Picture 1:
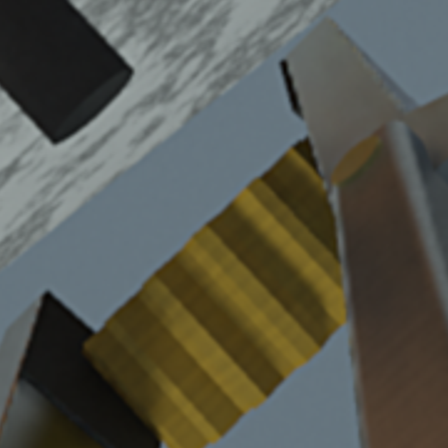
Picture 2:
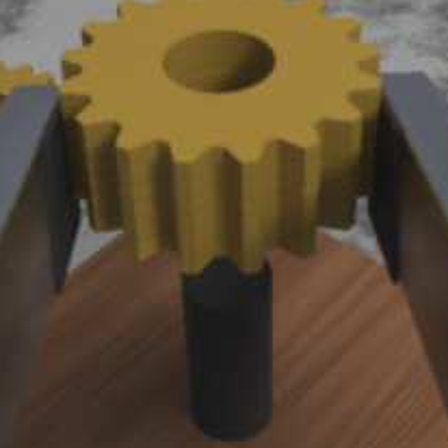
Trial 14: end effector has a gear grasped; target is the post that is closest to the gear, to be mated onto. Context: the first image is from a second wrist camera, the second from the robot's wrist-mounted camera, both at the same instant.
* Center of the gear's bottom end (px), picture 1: [209, 232]
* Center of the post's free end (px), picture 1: [93, 107]
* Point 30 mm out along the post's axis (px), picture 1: [259, 286]
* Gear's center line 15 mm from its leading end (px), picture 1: [294, 324]
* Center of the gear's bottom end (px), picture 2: [222, 165]
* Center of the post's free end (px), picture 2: [226, 274]
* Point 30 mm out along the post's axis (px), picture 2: [220, 114]
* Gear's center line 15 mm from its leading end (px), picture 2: [219, 76]
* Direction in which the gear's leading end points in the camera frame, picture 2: [0.04, 0.83, 0.55]
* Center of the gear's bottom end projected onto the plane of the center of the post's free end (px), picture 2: [226, 274]
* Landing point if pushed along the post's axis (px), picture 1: [93, 107]
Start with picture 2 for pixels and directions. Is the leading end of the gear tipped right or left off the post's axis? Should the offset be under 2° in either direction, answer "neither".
neither
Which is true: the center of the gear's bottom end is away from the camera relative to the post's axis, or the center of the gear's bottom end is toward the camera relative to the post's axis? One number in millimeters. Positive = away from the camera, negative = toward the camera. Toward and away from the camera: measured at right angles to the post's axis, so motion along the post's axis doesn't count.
0.0
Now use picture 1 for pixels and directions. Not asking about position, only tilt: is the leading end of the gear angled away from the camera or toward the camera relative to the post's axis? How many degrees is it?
0°
